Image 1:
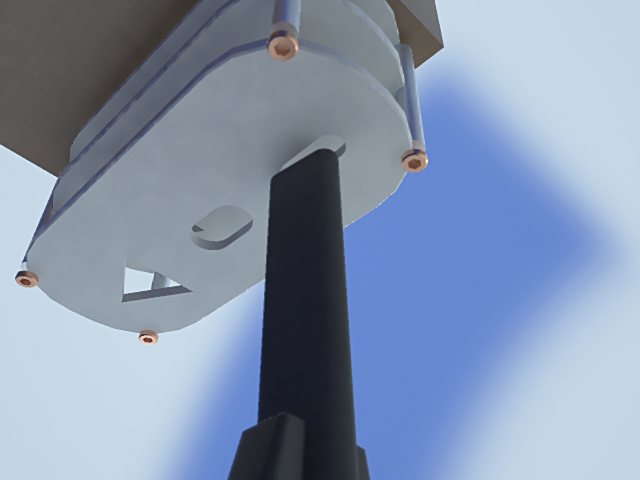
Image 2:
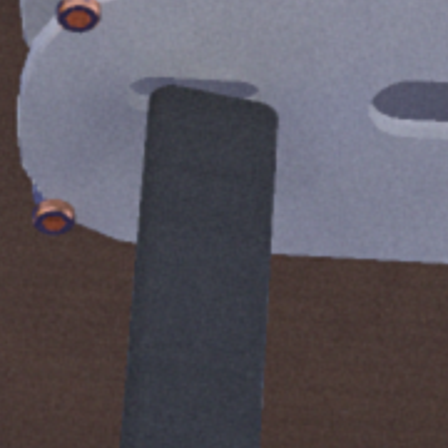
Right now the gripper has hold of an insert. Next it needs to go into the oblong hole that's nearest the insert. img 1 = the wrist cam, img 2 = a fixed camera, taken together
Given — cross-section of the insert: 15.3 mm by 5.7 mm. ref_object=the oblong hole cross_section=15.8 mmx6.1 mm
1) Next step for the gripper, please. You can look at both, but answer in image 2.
Swing the insert's back end 3° right, pivoting on its tip. Roll it 9° counterclockwise, as seen from its back end. Move the insert 2.2 mm left. Then push it straight in.
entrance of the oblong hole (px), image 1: (312, 160)
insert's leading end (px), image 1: (303, 171)
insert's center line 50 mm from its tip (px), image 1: (304, 397)
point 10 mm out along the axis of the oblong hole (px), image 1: (311, 196)
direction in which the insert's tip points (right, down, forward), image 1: [-0.02, -0.71, 0.70]
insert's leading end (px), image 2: (213, 110)
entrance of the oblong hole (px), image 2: (194, 97)
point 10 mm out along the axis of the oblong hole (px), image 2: (194, 160)
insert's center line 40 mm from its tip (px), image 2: (194, 375)
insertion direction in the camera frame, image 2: [0.08, -0.80, 0.60]
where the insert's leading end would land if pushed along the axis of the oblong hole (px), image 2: (213, 99)
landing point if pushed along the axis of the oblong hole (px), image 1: (304, 165)
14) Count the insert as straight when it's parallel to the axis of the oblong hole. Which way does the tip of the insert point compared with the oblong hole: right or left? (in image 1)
Left
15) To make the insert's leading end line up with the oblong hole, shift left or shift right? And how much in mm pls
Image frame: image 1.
right, 1.6 mm
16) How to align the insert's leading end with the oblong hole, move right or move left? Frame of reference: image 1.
right
